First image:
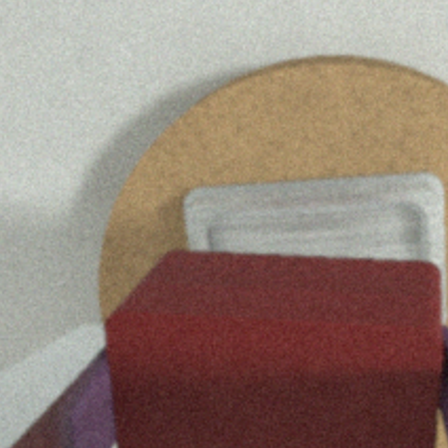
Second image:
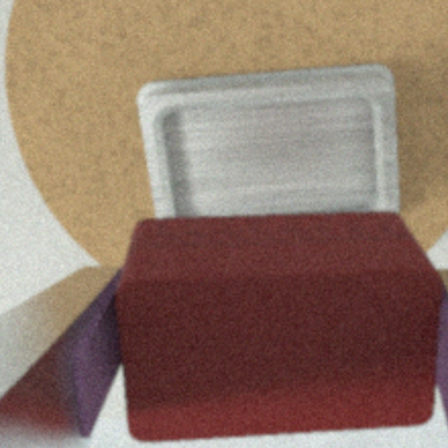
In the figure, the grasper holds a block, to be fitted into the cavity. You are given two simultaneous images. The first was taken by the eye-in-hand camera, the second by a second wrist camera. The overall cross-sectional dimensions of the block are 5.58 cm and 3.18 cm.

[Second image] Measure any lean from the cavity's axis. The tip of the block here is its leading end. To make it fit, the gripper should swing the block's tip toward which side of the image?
Right

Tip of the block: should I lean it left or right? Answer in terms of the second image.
Right.

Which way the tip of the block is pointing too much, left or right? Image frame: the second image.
It points too much to the left.

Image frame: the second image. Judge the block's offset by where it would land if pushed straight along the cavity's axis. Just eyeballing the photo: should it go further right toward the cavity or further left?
It should go further left.

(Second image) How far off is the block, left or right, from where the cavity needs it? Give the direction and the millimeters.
1.8 mm right

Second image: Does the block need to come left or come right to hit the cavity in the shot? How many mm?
Left, 1.8 mm

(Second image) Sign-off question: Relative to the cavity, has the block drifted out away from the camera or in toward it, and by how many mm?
Out away from the camera, 9.4 mm

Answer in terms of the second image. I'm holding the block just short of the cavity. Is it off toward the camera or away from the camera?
It's off away from the camera.

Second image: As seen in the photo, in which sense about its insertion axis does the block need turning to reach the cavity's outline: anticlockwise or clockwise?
anticlockwise
